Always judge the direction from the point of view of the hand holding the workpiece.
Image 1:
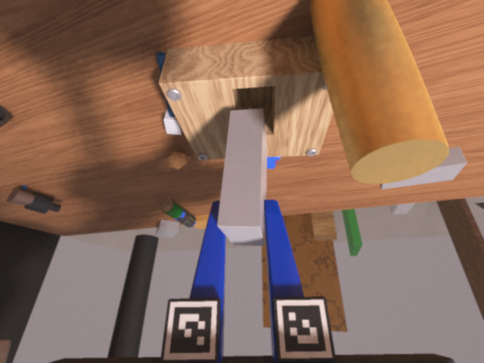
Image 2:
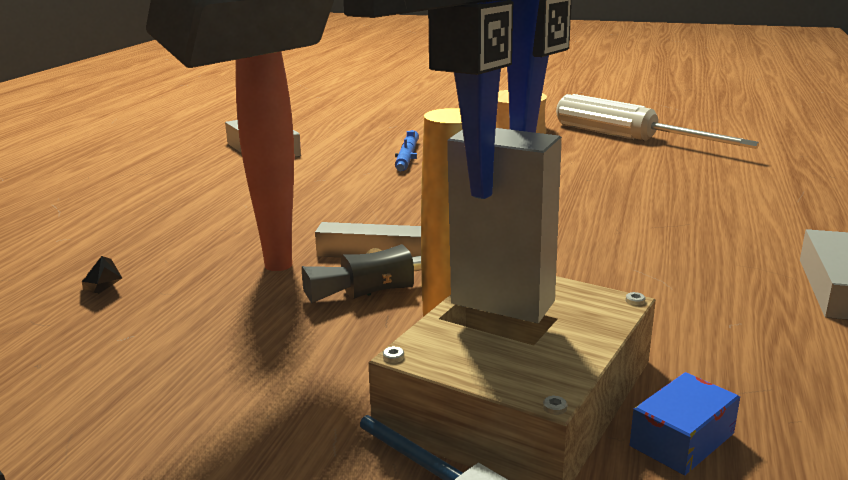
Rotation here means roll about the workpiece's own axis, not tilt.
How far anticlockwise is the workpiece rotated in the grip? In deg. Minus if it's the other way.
8
